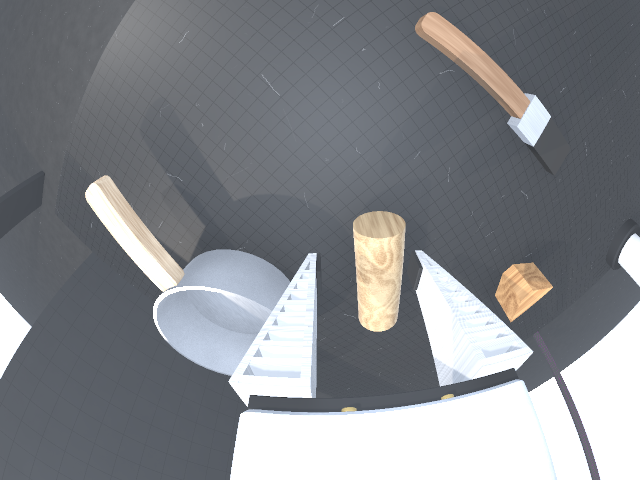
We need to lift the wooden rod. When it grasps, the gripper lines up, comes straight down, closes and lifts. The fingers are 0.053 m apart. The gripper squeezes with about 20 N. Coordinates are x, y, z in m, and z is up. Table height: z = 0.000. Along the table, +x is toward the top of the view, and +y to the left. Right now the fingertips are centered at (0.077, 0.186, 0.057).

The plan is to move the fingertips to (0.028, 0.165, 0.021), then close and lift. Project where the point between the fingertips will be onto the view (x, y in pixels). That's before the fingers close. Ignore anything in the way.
(377, 282)

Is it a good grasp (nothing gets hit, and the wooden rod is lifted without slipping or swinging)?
Yes.
